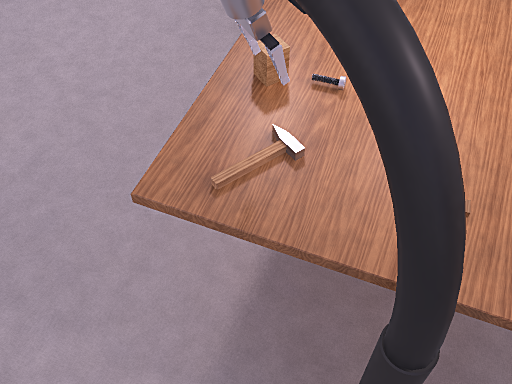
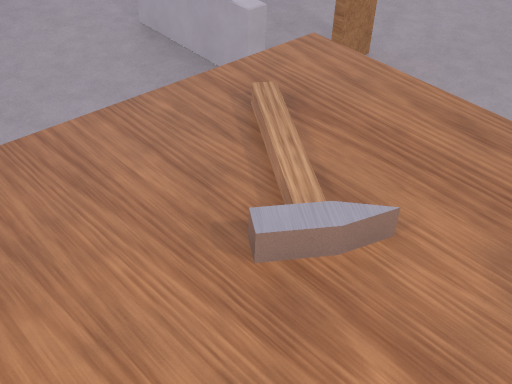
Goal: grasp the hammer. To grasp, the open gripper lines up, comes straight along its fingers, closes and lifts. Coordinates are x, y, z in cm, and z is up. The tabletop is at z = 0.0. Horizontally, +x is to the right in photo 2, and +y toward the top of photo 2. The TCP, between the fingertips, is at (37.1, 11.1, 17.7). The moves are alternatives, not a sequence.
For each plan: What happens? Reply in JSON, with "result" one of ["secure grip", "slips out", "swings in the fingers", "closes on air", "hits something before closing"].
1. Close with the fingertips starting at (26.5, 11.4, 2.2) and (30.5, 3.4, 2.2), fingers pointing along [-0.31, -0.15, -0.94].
{"result": "slips out"}
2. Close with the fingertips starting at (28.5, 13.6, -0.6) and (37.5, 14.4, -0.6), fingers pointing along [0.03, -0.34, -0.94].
{"result": "hits something before closing"}
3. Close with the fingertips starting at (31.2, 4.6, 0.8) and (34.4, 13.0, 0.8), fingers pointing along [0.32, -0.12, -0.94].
{"result": "swings in the fingers"}
